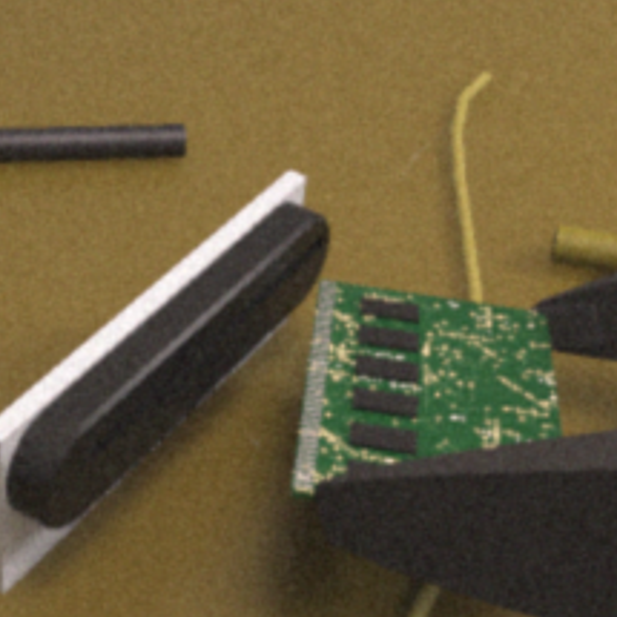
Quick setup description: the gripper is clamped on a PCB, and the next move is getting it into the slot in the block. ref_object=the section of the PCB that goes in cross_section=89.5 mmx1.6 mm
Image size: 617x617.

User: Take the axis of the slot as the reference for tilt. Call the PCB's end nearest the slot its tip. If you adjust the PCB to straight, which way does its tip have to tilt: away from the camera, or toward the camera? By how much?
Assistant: Away from the camera, 19 degrees

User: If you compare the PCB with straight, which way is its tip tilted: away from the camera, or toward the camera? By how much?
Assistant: Toward the camera, 19 degrees

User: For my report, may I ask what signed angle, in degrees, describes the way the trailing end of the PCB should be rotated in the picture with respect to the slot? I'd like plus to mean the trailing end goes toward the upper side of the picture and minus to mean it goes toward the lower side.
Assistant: -17°

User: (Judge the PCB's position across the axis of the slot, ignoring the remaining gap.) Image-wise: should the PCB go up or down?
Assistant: Down

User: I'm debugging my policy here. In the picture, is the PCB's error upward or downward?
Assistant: Upward
